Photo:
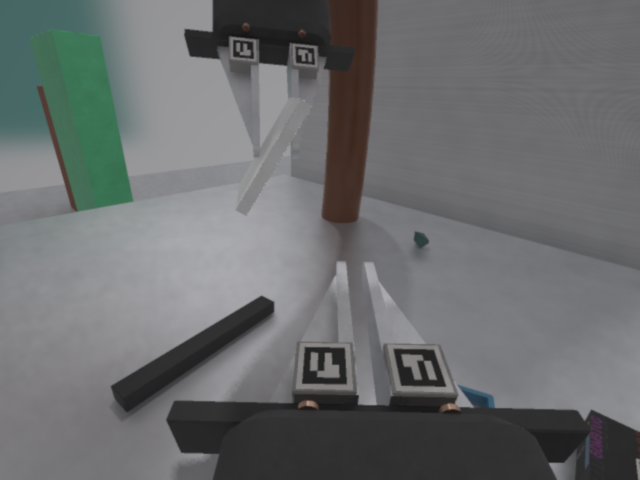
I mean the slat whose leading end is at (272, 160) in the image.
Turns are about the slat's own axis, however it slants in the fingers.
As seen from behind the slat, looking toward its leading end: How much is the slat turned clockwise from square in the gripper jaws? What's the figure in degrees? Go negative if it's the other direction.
-29.9
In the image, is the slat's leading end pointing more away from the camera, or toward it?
Toward
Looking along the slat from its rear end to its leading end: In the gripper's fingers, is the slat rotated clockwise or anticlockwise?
Anticlockwise
